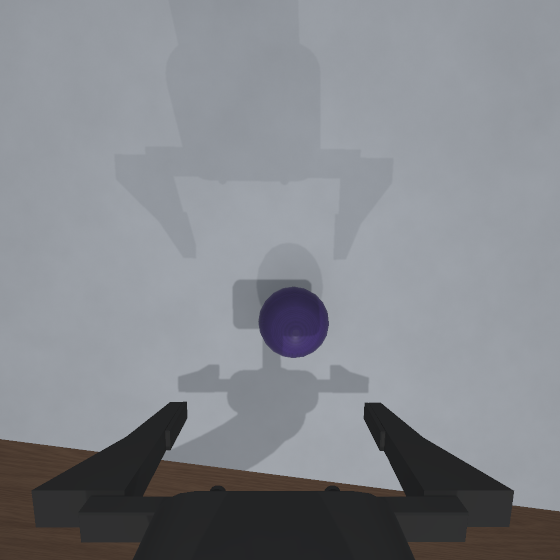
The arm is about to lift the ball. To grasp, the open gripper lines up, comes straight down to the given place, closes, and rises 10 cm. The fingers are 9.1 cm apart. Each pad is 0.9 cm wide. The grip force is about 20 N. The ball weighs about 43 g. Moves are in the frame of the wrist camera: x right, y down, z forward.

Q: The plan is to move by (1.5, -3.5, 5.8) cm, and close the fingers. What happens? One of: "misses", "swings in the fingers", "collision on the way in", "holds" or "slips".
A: holds
